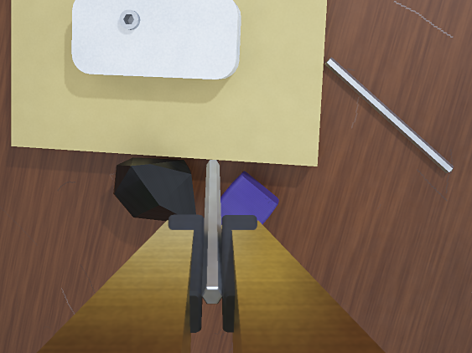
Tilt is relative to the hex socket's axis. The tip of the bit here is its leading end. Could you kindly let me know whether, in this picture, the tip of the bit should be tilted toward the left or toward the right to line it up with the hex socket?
The tip should be tilted toward the right.
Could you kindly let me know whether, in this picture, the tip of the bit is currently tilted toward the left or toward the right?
The tip is tilted toward the left.
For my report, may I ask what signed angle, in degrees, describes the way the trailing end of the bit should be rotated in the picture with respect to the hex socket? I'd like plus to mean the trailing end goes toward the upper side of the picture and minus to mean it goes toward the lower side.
+10°
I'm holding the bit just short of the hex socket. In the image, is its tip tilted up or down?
Up
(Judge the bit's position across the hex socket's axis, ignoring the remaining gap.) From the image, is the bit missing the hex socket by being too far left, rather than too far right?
No
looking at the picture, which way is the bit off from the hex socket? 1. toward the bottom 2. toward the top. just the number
1
